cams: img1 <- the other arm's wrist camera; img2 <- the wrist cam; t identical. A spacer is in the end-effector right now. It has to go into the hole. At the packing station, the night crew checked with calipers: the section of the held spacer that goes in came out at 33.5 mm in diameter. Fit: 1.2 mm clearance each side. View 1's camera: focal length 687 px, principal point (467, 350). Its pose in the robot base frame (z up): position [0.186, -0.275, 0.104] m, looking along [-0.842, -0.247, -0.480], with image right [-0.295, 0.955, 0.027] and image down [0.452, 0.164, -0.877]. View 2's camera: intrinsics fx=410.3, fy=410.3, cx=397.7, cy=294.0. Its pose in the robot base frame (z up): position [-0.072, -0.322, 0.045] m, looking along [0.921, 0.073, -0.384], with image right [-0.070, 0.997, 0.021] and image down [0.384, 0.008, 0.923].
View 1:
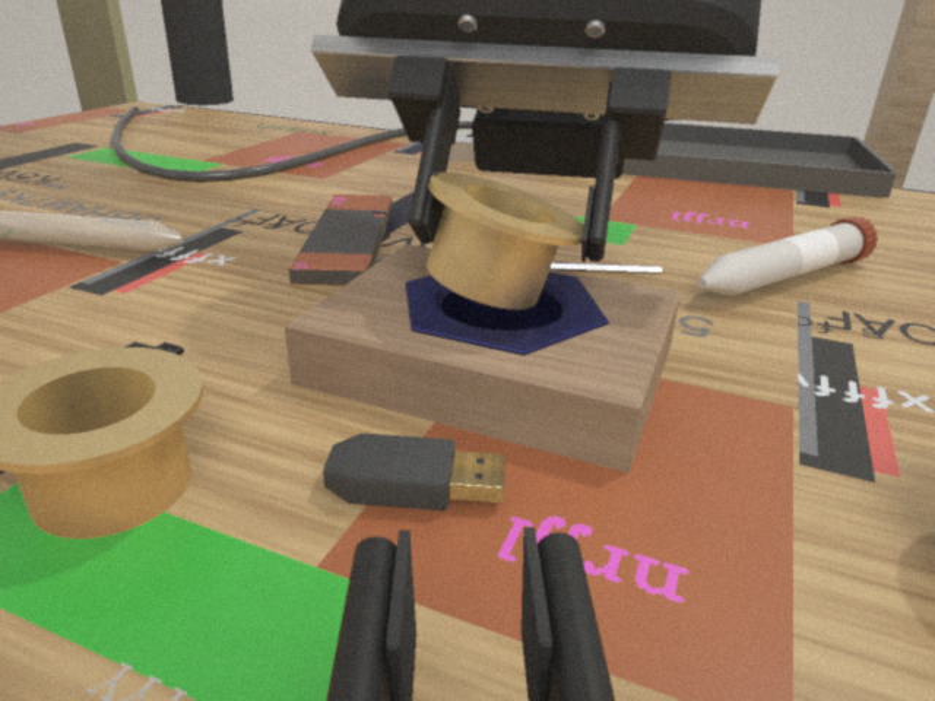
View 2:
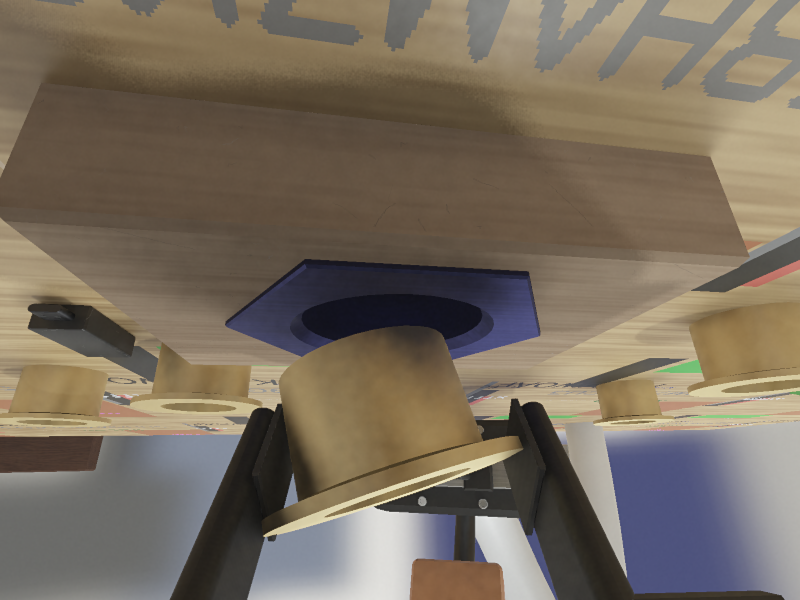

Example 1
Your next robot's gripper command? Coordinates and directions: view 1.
Tilt the spacer's rear end 16 degrees left and 3 degrees towards the camera, pivoting on its leading end. Move the spacer 6.0 mm right and 1.3 mm away from the camera. Then slide it straight in.
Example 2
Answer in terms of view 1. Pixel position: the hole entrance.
(502, 299)
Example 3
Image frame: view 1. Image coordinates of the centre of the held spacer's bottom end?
(482, 281)
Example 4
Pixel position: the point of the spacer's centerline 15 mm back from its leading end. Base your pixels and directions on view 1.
(499, 233)
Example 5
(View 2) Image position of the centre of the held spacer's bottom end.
(364, 366)
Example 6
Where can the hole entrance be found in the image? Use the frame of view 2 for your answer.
(392, 332)
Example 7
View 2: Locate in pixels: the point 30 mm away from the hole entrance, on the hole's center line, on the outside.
(395, 499)
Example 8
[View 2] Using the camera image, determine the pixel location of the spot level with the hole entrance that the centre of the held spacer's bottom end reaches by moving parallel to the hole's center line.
(365, 336)
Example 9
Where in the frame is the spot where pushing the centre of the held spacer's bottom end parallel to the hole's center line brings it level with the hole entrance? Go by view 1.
(481, 300)
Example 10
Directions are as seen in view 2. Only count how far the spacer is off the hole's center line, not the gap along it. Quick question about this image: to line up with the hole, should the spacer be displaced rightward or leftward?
It should be displaced rightward.
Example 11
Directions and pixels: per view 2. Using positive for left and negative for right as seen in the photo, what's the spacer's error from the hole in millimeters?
+5.5 mm
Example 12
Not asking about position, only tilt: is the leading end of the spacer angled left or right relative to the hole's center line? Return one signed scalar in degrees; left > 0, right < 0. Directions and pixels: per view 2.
15
